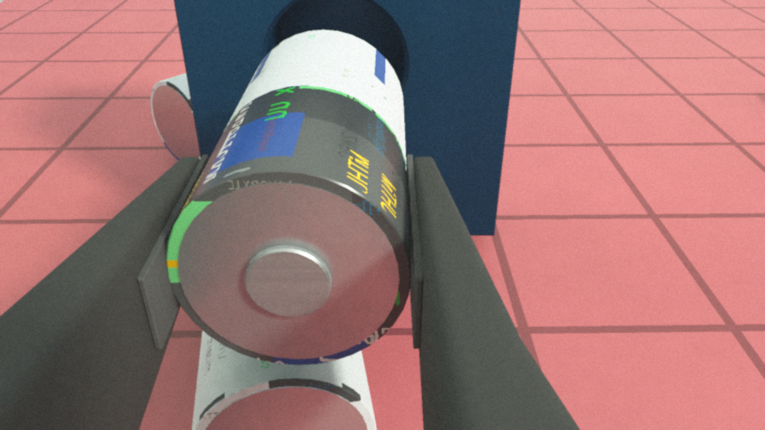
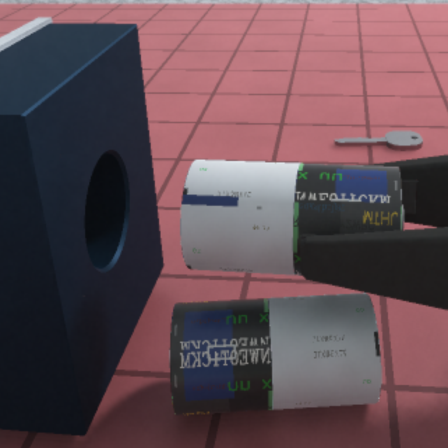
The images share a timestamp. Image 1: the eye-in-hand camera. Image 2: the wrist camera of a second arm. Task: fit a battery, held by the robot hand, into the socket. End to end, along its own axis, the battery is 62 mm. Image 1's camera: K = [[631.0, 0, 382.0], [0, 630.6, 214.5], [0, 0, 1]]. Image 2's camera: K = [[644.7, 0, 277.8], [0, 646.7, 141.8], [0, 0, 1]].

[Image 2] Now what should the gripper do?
It's lined up and straight, so slide it straight in.
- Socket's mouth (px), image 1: (335, 65)
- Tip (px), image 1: (327, 105)
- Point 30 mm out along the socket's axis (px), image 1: (326, 112)
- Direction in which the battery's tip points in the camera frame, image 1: [0.01, -0.53, 0.85]
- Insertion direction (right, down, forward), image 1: [0.00, -0.53, 0.85]
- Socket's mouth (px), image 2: (109, 210)
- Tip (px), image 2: (193, 214)
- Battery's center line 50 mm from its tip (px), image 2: (359, 221)
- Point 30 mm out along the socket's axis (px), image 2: (204, 214)
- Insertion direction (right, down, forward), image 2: [-0.99, -0.03, 0.11]
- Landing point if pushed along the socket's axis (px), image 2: (109, 210)
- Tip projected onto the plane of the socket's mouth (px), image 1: (335, 65)
